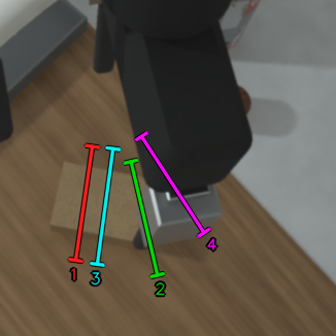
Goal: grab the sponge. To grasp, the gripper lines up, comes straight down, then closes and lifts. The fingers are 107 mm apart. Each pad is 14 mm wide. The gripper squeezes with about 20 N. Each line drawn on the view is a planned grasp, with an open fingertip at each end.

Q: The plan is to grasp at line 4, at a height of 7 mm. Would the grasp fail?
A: Yes
